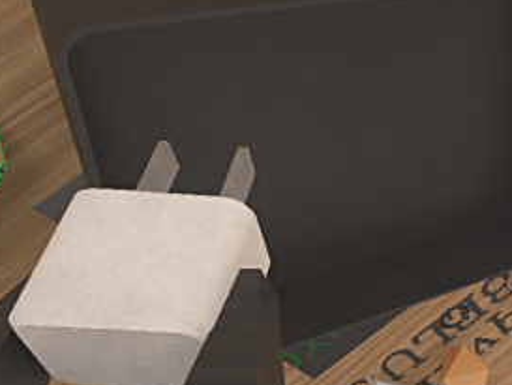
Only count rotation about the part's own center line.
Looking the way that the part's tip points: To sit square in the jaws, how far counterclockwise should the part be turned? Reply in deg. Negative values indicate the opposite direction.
+8.1
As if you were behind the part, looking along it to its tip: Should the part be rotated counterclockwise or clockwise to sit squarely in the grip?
counterclockwise
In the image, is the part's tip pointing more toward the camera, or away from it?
away
